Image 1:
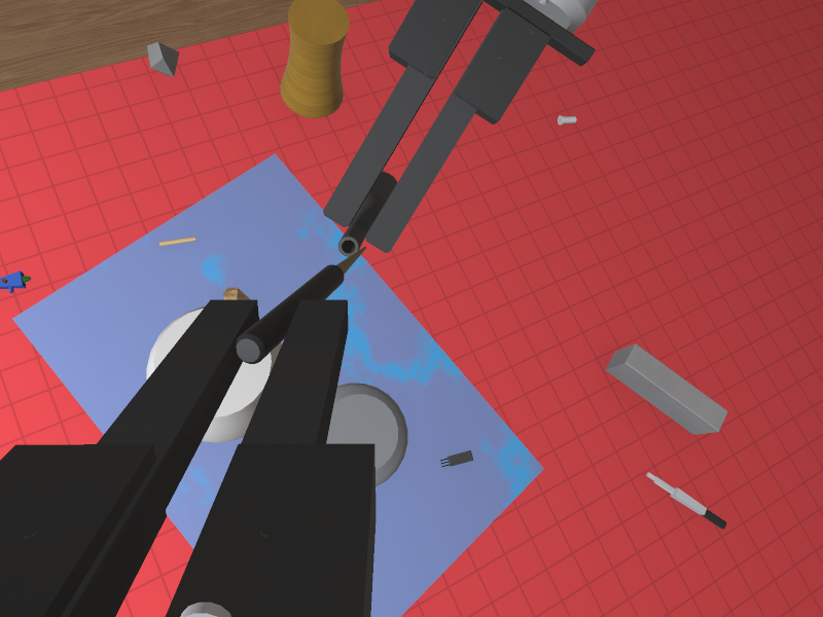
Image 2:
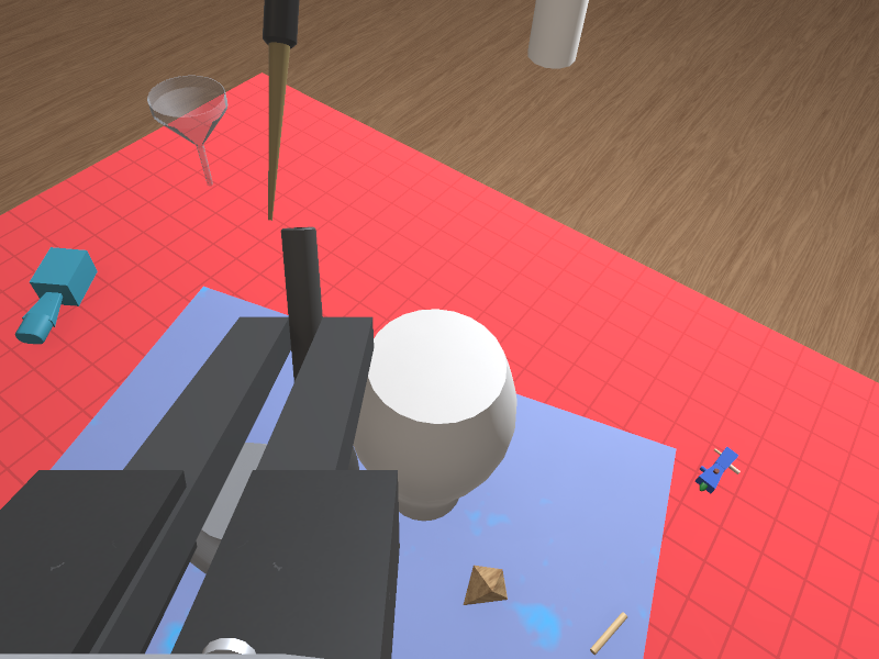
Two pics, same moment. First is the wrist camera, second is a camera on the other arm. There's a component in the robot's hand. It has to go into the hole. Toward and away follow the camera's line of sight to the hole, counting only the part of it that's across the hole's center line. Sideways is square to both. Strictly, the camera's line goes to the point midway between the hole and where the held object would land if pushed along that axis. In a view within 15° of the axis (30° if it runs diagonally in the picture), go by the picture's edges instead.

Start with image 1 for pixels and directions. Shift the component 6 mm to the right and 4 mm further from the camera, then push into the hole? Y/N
No. That move goes the wrong way. Swing the component's tail end 8° to the right, pivoting on its tip. Move the component 6 mm to the left and 4 mm further from the camera. Then guide it straight in.
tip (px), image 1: (365, 247)
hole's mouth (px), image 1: (348, 246)
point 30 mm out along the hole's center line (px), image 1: (336, 267)
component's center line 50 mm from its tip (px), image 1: (327, 280)
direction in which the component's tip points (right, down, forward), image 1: [0.20, -0.32, 0.93]
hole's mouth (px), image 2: (298, 227)
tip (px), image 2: (270, 220)
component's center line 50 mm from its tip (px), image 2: (281, 16)
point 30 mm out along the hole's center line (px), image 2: (288, 110)
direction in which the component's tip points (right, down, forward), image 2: [-0.09, 0.98, 0.16]
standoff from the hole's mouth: 2 mm
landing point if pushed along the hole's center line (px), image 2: (271, 229)
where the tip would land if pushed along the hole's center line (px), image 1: (365, 246)
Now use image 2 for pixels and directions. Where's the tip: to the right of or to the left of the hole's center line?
left
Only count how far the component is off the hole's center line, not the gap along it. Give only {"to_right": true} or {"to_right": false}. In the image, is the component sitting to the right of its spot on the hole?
{"to_right": false}
